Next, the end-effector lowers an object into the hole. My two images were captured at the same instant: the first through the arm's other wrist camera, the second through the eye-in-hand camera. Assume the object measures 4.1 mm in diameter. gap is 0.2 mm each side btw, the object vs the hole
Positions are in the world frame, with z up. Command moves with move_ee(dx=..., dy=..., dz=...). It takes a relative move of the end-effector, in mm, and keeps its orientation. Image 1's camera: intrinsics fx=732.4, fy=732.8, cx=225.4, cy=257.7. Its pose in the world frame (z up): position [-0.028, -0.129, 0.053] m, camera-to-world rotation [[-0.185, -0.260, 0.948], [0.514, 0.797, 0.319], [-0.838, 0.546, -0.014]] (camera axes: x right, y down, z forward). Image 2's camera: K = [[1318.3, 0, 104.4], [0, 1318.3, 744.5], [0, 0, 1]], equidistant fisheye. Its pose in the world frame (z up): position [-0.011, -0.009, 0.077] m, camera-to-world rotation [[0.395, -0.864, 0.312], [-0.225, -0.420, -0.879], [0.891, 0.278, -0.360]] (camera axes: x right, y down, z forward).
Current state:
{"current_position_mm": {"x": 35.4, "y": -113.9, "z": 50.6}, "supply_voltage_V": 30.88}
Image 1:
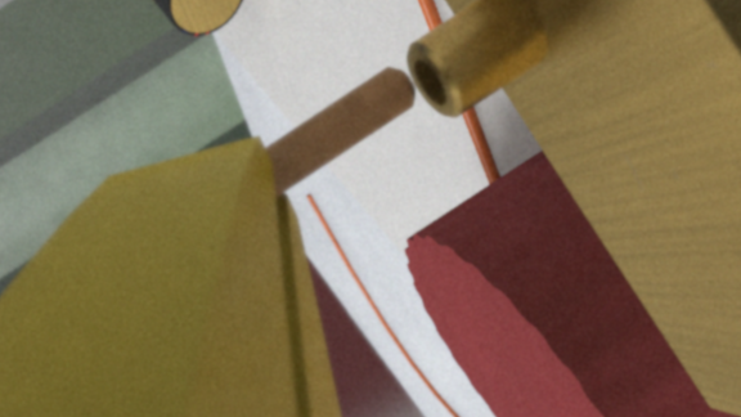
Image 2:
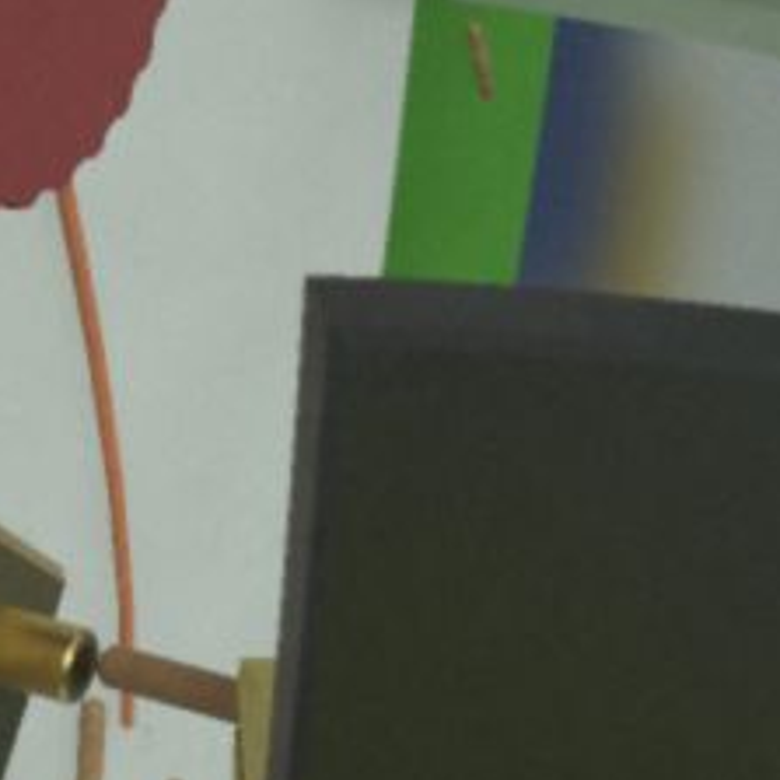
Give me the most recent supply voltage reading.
30.88 V

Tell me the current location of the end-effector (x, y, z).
{"x": 35.4, "y": -113.9, "z": 50.6}

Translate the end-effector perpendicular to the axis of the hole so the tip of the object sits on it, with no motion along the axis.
move_ee(dx=-1.3, dy=0.8, dz=0.0)
